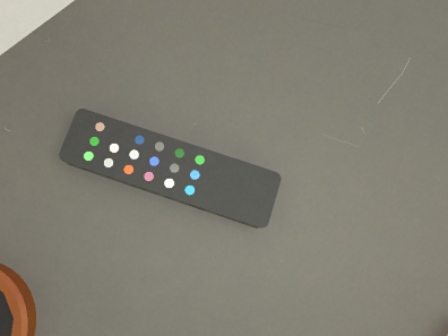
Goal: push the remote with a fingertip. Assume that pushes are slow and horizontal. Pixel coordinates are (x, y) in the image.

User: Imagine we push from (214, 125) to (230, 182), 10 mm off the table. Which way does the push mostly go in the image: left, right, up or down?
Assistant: down

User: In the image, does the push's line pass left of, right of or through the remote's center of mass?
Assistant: Right of it

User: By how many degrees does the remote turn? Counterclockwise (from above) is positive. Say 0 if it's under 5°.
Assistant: -18
